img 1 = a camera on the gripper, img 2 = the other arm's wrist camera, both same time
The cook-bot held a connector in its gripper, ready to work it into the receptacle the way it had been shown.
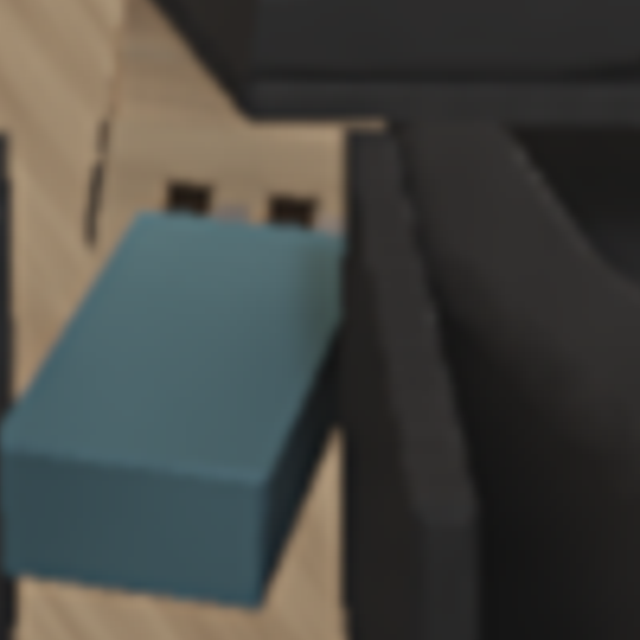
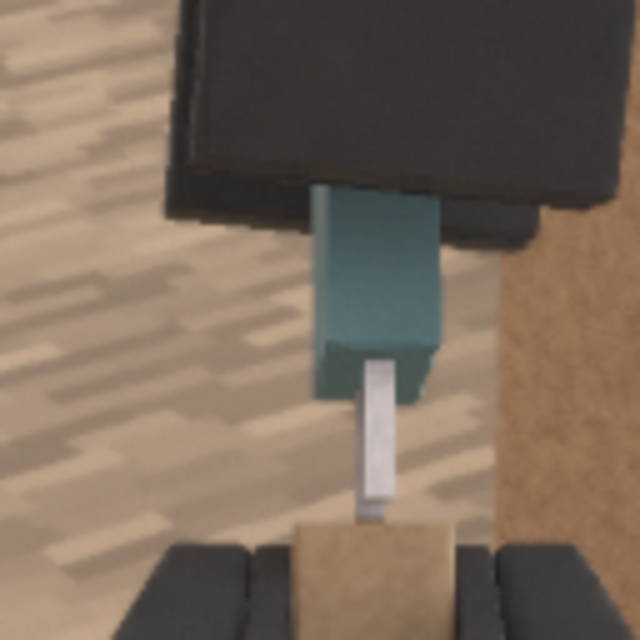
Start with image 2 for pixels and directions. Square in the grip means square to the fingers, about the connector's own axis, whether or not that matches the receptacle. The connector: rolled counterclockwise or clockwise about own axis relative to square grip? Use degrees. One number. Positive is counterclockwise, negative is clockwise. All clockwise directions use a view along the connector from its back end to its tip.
-3

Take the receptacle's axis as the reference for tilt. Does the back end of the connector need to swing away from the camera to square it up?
No

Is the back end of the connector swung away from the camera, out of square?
Yes

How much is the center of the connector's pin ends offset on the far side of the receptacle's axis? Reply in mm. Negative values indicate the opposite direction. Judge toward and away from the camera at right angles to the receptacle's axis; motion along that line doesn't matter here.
-2.2
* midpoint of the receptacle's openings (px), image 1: x=238, y=214
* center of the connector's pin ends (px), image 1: x=284, y=225
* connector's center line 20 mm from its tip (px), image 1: x=198, y=388
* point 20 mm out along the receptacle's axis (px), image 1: x=236, y=391
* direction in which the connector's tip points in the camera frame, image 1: [0.21, -0.34, 0.92]
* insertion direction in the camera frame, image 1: [0.02, -0.38, 0.93]
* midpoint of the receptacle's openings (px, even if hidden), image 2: x=373, y=526
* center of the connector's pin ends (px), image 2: x=373, y=510
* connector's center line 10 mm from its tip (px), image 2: x=374, y=333
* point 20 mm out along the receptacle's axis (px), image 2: x=373, y=162
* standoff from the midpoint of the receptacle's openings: 0.8 mm
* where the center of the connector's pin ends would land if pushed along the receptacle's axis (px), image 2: x=373, y=525
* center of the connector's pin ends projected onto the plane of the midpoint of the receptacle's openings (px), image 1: x=283, y=218

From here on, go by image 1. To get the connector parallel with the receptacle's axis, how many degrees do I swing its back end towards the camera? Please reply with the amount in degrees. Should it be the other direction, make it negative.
-2

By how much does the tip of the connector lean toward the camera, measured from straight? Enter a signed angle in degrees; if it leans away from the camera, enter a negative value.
-2°

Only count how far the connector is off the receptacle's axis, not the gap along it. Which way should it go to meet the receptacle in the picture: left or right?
Left
